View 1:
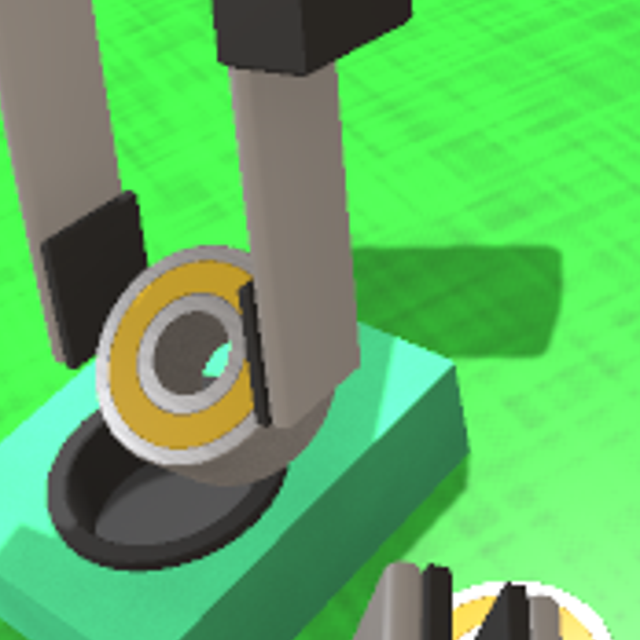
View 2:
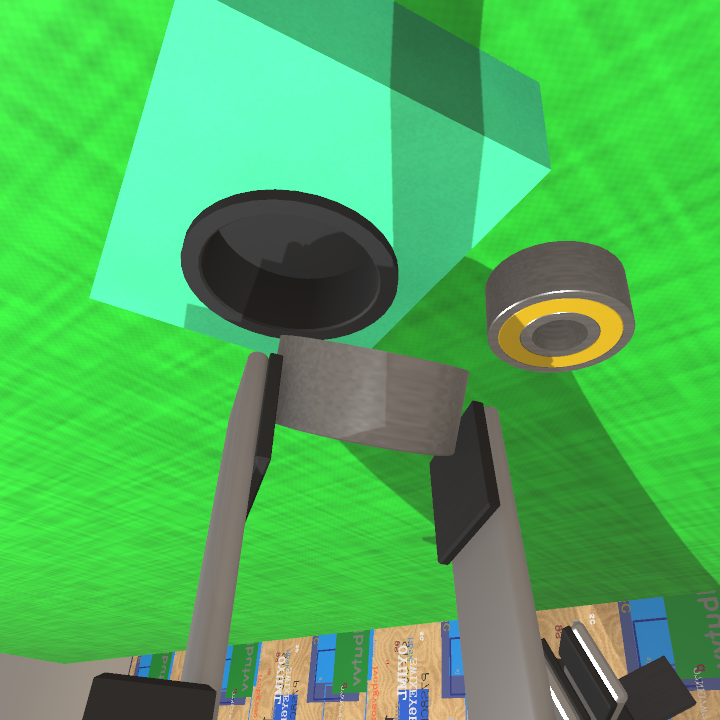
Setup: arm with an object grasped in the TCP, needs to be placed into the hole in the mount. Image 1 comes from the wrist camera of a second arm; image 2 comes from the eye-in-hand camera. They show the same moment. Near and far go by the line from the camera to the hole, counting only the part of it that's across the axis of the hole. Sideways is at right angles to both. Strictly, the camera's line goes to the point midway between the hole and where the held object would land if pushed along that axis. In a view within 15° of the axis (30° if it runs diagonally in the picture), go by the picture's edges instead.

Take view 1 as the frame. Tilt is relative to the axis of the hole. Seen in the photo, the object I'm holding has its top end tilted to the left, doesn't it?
Yes

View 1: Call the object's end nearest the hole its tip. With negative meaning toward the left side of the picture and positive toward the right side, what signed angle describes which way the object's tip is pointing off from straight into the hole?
+23°

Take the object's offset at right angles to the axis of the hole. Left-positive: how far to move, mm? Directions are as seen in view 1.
18 mm

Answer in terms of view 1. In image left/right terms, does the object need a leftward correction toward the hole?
Yes

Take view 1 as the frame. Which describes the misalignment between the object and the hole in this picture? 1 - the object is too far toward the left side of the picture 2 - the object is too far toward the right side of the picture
2

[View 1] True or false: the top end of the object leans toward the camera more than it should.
True

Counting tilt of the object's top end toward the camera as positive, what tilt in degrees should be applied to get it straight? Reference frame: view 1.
-23°

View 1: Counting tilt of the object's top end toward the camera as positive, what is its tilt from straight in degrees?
23°

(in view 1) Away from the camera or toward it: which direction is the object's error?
Toward the camera.

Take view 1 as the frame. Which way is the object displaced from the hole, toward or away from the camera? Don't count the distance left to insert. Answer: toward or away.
toward

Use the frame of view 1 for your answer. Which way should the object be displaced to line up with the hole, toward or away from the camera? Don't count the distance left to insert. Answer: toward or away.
away
